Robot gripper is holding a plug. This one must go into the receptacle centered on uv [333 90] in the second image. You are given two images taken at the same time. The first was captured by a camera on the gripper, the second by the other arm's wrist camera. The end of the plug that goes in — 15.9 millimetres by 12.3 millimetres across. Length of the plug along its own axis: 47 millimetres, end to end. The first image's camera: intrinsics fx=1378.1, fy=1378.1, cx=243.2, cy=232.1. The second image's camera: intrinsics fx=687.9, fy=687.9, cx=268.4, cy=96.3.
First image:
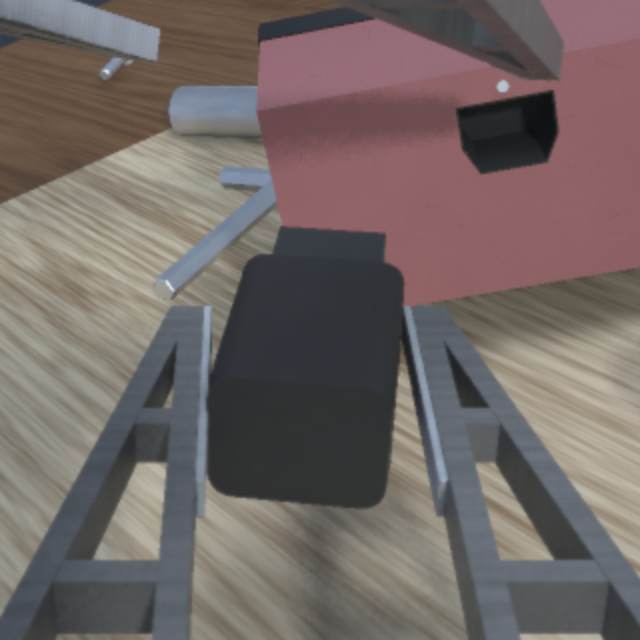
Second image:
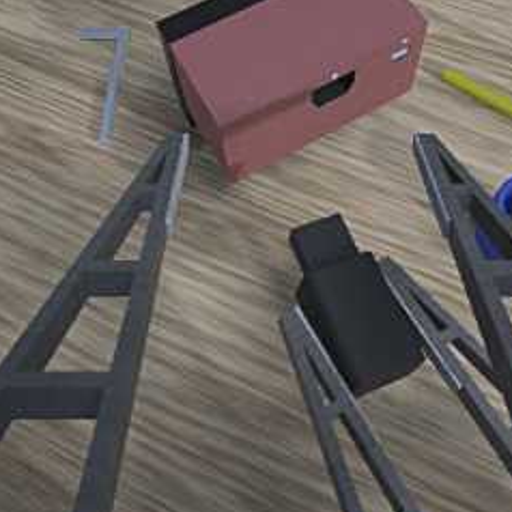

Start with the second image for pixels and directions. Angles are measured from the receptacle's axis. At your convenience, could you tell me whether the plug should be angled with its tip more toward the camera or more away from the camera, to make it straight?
Toward

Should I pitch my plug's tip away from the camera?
No.

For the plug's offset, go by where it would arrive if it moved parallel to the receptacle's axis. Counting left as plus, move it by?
-31 mm

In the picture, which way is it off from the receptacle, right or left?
left

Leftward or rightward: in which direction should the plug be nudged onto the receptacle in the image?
Rightward

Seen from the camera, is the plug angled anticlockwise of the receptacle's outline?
No

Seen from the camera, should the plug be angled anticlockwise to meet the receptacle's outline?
Yes

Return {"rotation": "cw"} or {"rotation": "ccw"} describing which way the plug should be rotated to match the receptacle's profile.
{"rotation": "ccw"}

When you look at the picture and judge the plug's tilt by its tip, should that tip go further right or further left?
The tip should go further left.
